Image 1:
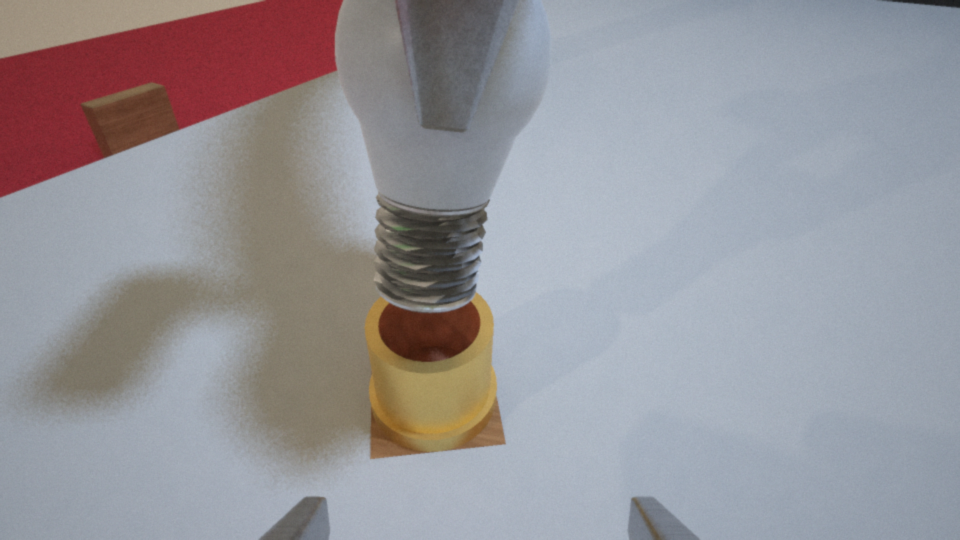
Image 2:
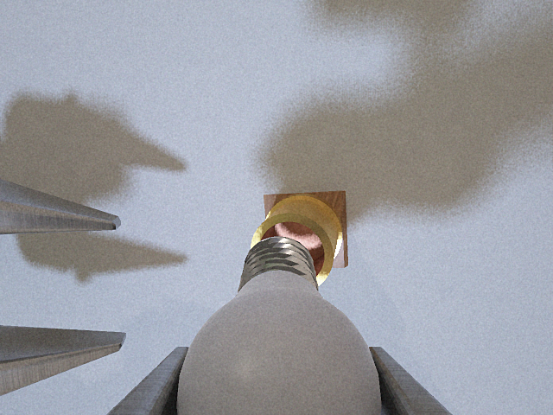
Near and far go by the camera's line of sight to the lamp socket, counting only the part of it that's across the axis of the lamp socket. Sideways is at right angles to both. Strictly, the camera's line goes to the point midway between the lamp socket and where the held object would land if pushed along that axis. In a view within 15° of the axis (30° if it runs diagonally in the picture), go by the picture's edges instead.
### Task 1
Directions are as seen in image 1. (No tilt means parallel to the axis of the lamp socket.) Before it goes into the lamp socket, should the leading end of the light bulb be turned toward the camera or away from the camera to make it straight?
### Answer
away
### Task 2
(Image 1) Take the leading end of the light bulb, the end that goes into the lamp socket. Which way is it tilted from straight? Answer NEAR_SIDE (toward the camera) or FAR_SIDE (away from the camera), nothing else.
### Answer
NEAR_SIDE
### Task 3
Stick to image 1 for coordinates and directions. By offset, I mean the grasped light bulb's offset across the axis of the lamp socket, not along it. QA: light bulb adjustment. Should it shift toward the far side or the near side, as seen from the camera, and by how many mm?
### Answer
Far side, 1.8 mm
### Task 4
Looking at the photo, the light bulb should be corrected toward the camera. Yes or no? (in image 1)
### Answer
No
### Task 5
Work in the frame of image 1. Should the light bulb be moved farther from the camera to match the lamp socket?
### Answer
Yes
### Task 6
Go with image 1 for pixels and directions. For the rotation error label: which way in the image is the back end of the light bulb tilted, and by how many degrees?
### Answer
Right, 7°
